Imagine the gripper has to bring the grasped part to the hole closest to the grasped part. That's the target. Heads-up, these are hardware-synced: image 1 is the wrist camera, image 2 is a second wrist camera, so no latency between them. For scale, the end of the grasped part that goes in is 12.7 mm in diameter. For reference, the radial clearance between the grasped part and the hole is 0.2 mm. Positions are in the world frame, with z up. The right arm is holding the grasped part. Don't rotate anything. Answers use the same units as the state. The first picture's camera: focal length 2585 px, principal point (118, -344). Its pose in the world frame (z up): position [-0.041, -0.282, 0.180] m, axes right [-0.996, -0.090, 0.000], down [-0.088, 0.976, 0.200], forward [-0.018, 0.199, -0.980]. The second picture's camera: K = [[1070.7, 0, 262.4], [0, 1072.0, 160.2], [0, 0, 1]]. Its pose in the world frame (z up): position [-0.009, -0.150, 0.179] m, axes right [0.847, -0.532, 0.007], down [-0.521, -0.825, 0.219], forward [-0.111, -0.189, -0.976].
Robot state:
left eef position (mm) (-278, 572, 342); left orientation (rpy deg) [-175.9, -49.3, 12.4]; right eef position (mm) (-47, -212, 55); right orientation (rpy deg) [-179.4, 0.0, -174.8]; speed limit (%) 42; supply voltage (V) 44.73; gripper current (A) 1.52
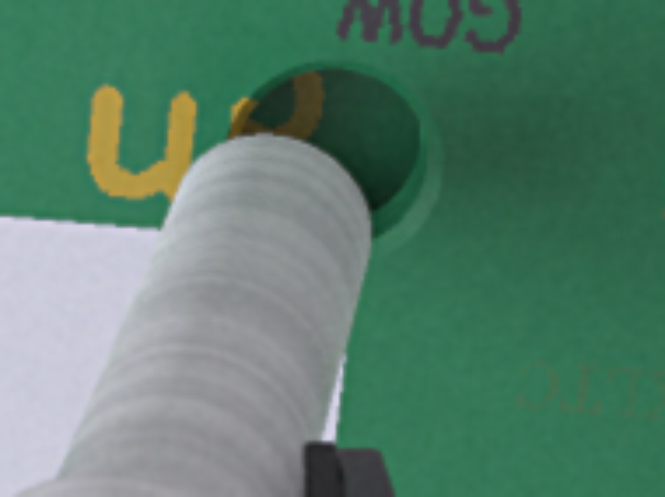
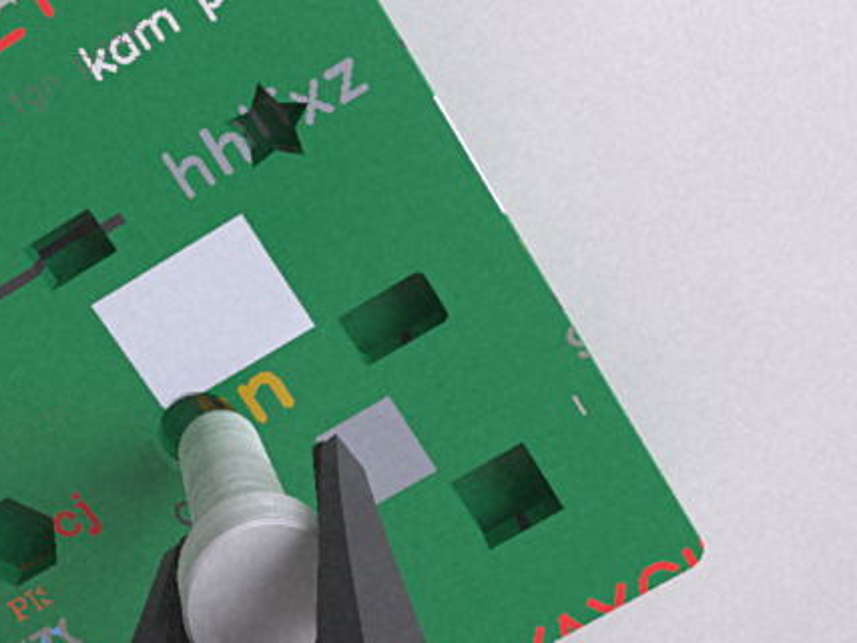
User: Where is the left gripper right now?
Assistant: (-278, 572, 342)
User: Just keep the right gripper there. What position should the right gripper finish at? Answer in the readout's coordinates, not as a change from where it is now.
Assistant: (-47, -212, 55)
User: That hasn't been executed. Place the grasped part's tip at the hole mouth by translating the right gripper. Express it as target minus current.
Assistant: (-5, 0, -11)
